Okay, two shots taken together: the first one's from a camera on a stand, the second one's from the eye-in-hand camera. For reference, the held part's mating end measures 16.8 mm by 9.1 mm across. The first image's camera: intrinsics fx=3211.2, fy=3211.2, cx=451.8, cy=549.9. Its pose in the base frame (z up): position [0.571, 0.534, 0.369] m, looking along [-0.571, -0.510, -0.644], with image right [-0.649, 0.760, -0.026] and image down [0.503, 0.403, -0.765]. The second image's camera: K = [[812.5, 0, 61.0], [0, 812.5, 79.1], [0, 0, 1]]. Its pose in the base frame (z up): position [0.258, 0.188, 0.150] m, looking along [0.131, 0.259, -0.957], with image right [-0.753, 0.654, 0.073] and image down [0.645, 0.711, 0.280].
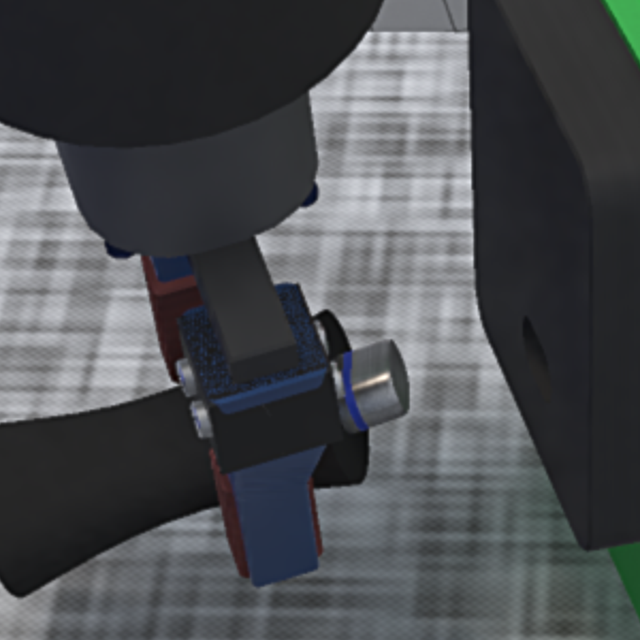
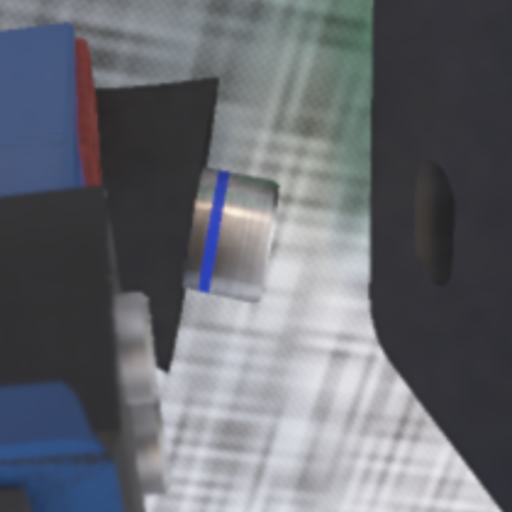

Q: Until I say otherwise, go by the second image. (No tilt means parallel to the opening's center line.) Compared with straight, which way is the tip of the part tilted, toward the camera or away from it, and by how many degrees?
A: Toward the camera, 12°
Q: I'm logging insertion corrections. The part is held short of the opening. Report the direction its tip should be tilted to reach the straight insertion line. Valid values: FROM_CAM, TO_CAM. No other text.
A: FROM_CAM
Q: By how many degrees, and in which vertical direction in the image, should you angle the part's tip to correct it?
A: 19° up
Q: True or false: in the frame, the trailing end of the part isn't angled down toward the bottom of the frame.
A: True
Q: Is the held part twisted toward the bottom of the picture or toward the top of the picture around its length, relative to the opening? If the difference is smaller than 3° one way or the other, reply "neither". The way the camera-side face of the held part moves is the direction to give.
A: Up
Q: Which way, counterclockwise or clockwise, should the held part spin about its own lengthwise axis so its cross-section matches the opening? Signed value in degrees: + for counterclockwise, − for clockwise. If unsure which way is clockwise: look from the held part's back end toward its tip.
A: -8
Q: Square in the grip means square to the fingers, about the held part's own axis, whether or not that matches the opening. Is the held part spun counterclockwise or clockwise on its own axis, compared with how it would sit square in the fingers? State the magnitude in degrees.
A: Counterclockwise, 25°
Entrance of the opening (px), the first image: (536, 359)
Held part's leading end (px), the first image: (399, 375)
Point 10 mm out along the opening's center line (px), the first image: (477, 369)
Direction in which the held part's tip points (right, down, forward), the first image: [0.93, -0.31, -0.20]
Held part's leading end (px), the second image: (269, 243)
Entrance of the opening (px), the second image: (433, 223)
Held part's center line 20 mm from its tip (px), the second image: (122, 212)
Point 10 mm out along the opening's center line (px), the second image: (361, 232)
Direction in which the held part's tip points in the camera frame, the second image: [0.96, 0.17, -0.23]
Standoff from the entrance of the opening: 22.9 mm
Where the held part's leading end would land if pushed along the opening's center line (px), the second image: (437, 222)
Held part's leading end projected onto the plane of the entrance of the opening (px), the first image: (535, 352)
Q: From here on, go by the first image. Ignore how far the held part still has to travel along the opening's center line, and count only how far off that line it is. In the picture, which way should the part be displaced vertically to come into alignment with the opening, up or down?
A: Down
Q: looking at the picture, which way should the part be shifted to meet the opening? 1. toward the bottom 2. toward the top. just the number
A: 1
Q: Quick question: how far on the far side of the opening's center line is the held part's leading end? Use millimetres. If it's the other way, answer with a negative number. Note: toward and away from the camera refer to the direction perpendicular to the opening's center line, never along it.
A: -0.1
